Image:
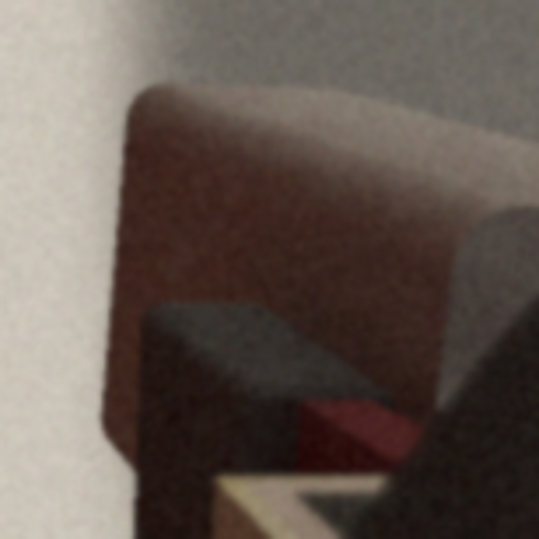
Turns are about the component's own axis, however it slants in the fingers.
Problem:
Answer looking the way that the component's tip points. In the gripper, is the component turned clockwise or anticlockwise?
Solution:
clockwise

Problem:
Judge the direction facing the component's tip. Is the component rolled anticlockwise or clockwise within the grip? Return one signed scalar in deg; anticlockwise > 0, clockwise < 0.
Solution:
3

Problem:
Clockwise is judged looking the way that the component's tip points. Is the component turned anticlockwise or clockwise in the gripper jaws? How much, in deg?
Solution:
3° clockwise
